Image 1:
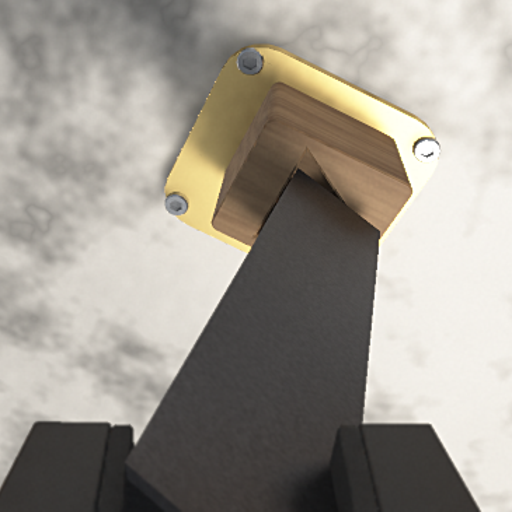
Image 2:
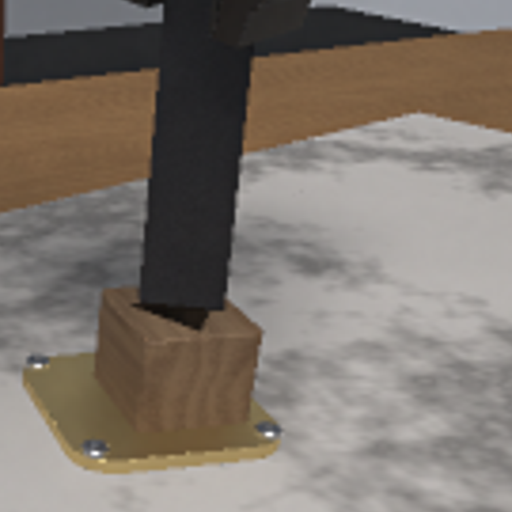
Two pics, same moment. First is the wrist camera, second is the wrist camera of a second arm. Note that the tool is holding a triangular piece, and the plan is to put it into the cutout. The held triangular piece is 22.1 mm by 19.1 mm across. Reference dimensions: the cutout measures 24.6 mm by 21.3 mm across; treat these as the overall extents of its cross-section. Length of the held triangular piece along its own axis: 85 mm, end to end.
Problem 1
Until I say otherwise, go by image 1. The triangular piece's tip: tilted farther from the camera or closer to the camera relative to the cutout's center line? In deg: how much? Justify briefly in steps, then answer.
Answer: Tip at [321, 219]
50 mm back along its center line: [274, 350]
If it were straight, that would be at [330, 404]
The difference has a component of 45.3 px closer to the camera
At about 5.42 px/mm, that's 45.3 / 5.42 = 8.4 mm
Its back end leans asin(8.4 / 50) = 10° that way, so its tip points farther from the camera
=> Farther, 10°

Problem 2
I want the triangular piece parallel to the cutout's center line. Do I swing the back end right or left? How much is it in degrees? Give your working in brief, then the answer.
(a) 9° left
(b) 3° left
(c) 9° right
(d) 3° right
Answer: Tip at [321, 219]
50 mm back along its center line: [274, 350]
If it were straight, that would be at [330, 404]
The difference has a component of 54.0 px left
At about 7.16 px/mm, that's 54.0 / 7.16 = 7.5 mm
Its back end leans asin(7.5 / 50) = 9° that way, so its tip points right
=> c

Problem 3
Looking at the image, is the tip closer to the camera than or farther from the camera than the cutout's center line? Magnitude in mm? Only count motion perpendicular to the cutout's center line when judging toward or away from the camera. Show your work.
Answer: Image 1: tip at [321, 219], cutout at [308, 208]
Image 2: tip at [186, 304], cutout at [179, 309]
Let g be the gap along the axis, d the offset away from image 1's camera, and s the offset to the right in image 1
s ≈ 2.7 mm
In image 1 it looks 2.2 mm out along the axis: 0.5 g + 0.86 d - 0.02 s = 2.2
In image 2 it looks 1.5 mm out along the axis: 0.92 g - 0.32 d - 0.22 s = 1.5
Solving: g = 2.7 mm, d = 1.1 mm
=> Farther, 1.1 mm

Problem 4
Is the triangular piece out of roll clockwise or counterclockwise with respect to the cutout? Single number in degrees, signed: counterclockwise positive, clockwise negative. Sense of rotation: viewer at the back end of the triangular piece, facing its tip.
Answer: 22
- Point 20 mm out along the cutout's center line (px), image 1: [309, 261]
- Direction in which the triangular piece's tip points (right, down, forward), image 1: [0.28, -0.22, 0.93]
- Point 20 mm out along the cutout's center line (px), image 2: [188, 236]
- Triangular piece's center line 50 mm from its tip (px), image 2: [206, 102]
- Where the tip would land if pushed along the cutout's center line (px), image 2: [185, 313]
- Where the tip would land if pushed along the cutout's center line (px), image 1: [321, 213]

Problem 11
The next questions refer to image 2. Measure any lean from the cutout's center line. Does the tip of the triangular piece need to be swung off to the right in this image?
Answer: No.

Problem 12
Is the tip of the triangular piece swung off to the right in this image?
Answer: Yes.
